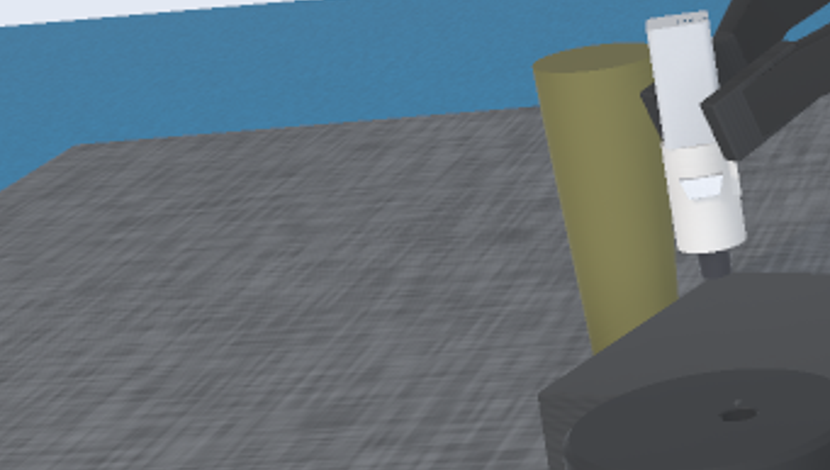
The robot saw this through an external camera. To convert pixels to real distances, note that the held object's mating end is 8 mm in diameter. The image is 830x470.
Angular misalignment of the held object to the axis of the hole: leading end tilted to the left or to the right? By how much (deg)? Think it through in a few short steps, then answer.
Leading end at (716, 273)
50 mm back along its center line: (685, 73)
If it were straight, that would be at (689, 72)
The difference has a component of 4.1 px to the left
At about 4.27 px/mm, that's 4.1 / 4.27 = 1.0 mm
Its upper end leans asin(1.0 / 50) = 1° that way, so its leading end points to the right
=> Right, 1°
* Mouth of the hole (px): (738, 414)
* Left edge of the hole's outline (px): (720, 416)
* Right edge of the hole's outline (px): (757, 411)
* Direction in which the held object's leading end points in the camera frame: [0.12, 0.96, 0.25]
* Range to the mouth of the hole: 64.7 cm
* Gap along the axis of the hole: 35.9 mm
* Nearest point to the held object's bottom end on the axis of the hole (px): (719, 273)
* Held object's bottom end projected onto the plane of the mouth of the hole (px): (735, 413)
